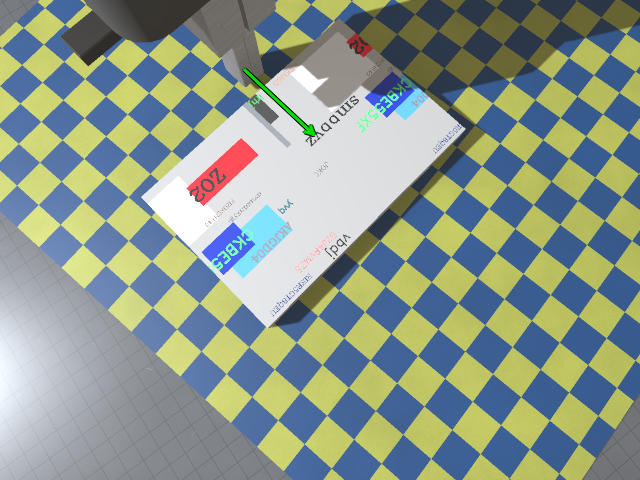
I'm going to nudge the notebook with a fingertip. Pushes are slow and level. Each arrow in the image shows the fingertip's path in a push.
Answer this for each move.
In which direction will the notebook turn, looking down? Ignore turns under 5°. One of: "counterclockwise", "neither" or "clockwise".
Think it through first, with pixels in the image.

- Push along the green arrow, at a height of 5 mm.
Center of mass: [306, 166]
Path: [244, 70] to [313, 134]
Looking along the push, its line passes 17 mm left of the center of mass.
Pushing on the left turns it clockwise.
Answer: clockwise
